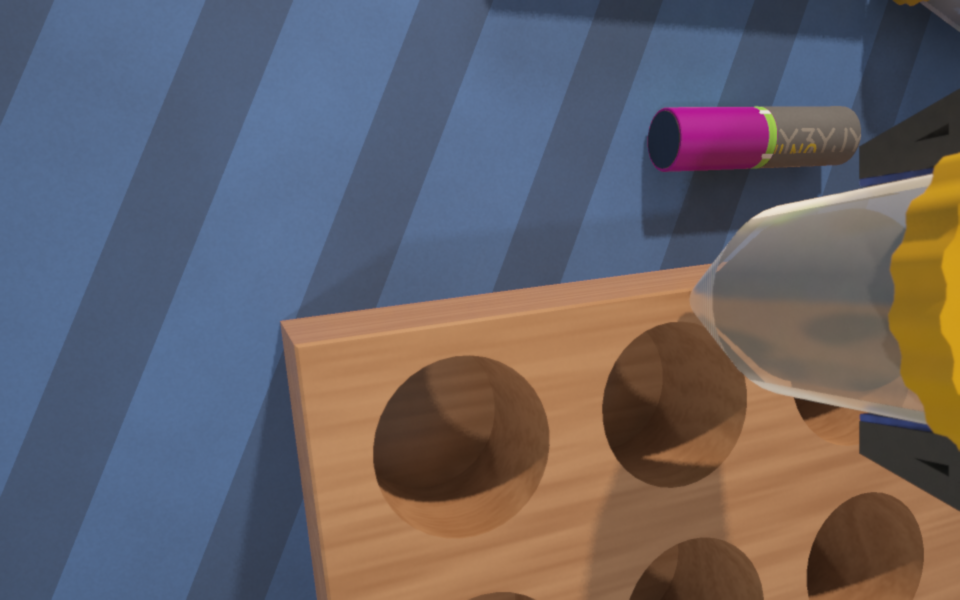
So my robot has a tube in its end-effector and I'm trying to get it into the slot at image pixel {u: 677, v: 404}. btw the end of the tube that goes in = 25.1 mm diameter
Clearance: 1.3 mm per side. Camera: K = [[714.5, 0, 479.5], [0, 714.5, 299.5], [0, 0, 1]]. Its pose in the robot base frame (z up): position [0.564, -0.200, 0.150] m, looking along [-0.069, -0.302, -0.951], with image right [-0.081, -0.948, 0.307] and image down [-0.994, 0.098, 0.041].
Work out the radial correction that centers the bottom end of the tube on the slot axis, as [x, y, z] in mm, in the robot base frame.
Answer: [-17.2, 4.5, 0.0]
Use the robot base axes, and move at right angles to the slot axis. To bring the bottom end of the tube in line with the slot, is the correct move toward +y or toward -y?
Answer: +y
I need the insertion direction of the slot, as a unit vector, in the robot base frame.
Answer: [0.00, 0.00, -1.00]
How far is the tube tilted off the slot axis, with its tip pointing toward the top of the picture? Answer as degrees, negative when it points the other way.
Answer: -1
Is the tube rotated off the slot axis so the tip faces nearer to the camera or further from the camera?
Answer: Further
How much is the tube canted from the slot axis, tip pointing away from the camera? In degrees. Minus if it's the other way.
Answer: +6
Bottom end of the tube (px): [707, 299]
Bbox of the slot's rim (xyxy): [602, 321, 747, 487]
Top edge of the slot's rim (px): [692, 322]
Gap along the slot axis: 3.5 mm
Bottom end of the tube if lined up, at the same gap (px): [689, 408]
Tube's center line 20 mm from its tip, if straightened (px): [797, 306]
